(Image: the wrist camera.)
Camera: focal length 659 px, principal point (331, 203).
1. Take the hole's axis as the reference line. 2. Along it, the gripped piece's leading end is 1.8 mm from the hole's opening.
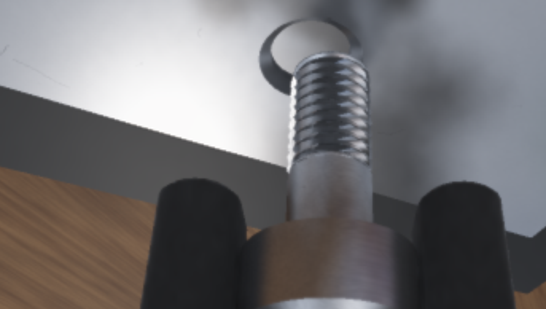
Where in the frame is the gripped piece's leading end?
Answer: (331, 76)
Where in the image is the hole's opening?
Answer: (311, 61)
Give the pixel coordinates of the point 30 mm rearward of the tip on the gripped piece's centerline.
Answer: (328, 254)
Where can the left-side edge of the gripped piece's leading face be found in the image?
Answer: (293, 76)
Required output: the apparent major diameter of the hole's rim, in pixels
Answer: 81 px
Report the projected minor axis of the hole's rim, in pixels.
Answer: 63 px
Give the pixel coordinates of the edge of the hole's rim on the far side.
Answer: (313, 90)
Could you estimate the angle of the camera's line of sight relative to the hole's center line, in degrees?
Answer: 40.4°
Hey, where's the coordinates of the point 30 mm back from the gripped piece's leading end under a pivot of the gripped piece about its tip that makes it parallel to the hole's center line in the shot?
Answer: (345, 238)
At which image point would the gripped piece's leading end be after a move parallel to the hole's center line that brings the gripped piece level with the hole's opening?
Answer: (330, 68)
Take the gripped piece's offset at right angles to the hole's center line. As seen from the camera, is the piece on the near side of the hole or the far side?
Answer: far
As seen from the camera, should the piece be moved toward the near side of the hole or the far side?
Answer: near
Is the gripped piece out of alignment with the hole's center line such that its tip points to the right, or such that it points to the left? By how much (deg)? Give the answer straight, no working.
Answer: right, 4.2°
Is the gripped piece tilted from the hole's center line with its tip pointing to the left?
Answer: no
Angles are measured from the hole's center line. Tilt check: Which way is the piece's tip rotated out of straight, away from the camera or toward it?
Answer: The tip is rotated 7.2° toward the camera.
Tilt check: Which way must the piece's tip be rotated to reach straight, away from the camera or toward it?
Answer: The tip must be rotated 7.2° away from the camera.
